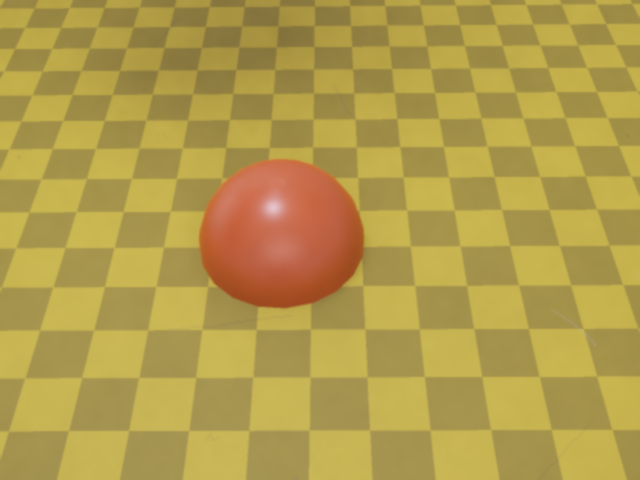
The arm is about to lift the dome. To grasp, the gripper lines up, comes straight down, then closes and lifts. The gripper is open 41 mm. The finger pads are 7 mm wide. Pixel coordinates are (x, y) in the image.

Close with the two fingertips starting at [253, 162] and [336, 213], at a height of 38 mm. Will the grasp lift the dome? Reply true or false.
false
